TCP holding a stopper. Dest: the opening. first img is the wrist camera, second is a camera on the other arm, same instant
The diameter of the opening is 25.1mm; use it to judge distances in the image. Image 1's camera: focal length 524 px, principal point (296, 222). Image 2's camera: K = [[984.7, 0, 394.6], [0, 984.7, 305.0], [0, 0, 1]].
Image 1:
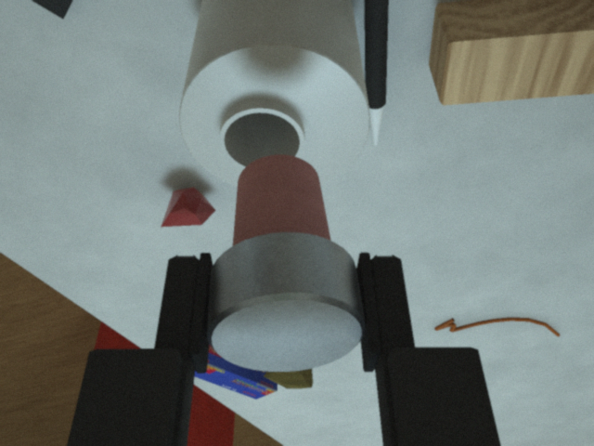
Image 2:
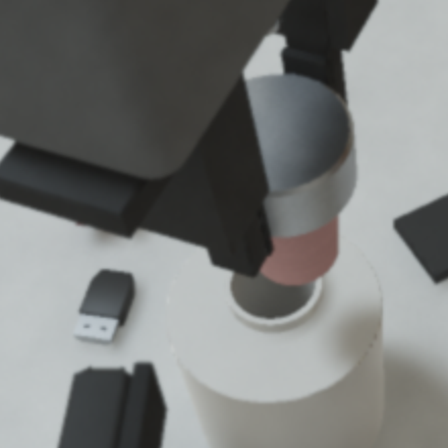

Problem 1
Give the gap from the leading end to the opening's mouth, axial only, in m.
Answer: 0.0316
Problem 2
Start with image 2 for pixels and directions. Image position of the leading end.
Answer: (295, 247)
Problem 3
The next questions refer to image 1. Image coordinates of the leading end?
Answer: (278, 185)
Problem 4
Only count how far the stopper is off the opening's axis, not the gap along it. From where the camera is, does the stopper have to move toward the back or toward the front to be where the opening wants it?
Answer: back
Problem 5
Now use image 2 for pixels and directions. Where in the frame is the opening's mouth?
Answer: (273, 282)
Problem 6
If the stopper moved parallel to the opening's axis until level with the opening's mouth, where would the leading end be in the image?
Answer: (304, 312)
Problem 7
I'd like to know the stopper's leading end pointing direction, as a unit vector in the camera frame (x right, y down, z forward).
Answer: [0.01, 0.49, 0.87]
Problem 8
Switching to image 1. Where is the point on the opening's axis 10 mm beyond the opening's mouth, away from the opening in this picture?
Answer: (261, 163)
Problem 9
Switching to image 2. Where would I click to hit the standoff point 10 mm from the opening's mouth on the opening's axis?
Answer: (269, 263)
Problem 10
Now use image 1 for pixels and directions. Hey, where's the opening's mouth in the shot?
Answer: (262, 142)
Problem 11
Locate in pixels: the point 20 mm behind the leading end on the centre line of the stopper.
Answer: (281, 242)
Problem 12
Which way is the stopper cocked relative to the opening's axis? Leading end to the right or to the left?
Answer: Left
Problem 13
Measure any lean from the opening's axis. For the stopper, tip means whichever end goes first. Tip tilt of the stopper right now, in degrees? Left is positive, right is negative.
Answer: +3°
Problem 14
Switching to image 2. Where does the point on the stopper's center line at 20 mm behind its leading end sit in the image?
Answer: (287, 202)
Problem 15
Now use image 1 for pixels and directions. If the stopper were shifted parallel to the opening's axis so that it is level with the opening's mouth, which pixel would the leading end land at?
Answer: (279, 112)
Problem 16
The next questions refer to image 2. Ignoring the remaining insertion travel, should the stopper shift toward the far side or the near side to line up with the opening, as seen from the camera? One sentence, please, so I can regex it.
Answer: It should shift toward the far side.
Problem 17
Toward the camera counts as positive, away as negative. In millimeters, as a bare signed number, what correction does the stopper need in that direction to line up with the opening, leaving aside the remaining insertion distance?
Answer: -11.7
